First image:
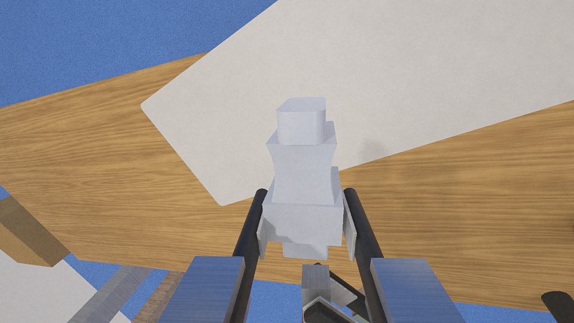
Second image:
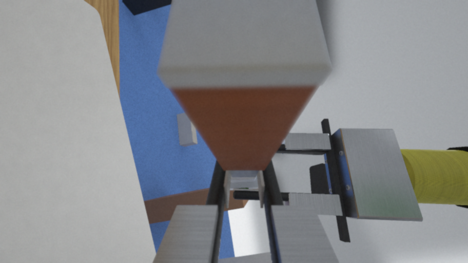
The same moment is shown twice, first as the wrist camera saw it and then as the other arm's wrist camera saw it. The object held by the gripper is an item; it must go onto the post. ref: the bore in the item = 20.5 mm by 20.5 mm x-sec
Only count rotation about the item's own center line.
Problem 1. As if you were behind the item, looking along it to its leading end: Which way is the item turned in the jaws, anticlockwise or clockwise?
Clockwise
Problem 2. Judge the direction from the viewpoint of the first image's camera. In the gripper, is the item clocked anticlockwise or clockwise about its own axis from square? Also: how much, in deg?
Clockwise, 4.9°
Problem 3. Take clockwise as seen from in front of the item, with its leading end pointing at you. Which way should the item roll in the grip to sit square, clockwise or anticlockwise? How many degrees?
Clockwise, 4.9°
